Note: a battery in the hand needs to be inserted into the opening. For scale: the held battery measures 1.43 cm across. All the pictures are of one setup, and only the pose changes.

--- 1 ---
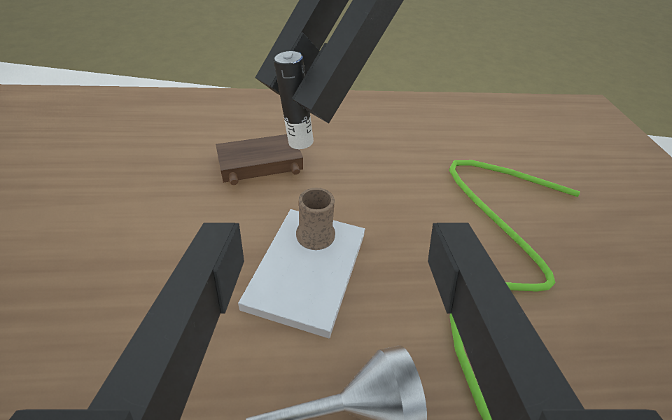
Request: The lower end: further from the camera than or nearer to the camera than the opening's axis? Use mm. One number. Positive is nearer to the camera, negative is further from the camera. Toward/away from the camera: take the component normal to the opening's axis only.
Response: -20.8

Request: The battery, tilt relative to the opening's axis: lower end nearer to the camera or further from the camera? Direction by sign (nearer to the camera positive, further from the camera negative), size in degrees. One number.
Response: 0

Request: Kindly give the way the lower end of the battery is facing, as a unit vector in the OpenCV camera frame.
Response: [0.06, 0.70, 0.72]

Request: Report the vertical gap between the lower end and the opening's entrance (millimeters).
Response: 25.4 mm

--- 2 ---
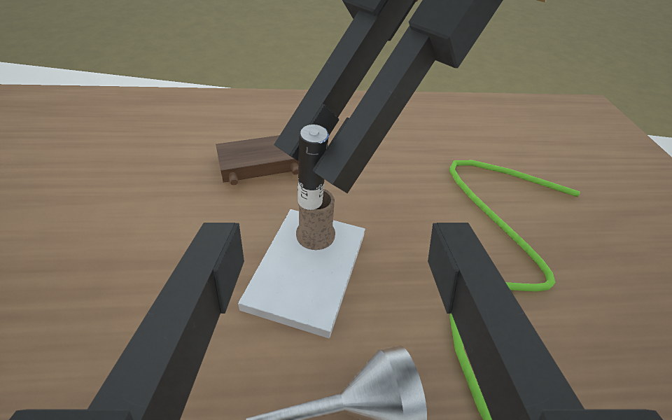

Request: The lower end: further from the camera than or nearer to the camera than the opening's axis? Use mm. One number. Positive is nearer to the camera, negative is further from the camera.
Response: 2.2

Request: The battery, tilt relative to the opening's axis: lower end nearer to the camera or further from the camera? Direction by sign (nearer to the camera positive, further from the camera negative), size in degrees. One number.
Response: -6

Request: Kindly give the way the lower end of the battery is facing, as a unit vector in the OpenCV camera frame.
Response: [-0.09, 0.63, 0.77]

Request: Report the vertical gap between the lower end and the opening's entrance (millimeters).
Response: 0.8 mm

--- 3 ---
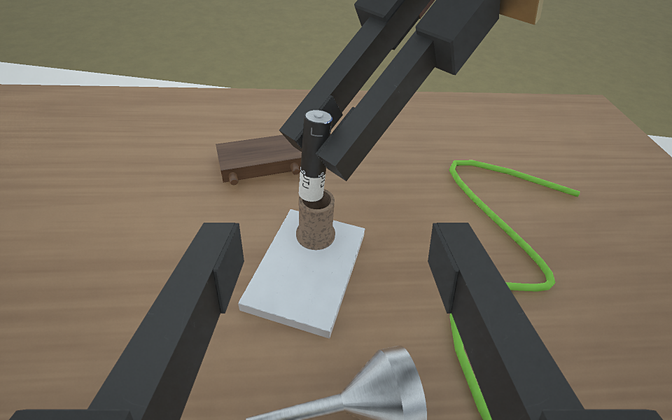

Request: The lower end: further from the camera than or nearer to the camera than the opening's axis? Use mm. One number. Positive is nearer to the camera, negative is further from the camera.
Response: -1.8

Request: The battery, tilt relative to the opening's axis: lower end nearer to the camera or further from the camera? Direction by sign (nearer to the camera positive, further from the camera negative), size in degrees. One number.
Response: 4

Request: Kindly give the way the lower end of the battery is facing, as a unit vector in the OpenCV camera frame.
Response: [-0.12, 0.75, 0.65]

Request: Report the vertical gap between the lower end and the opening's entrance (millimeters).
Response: 2.3 mm

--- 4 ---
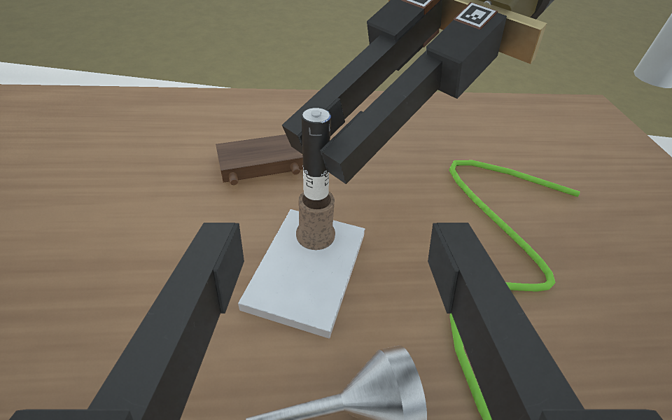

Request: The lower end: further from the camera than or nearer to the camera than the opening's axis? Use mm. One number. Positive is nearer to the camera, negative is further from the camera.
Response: 0.3

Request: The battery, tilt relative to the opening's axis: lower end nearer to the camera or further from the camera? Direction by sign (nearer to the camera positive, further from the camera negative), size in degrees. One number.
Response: 1

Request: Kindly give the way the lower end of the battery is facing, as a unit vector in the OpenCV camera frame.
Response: [-0.04, 0.72, 0.70]

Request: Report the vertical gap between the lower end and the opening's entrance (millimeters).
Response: 5.8 mm
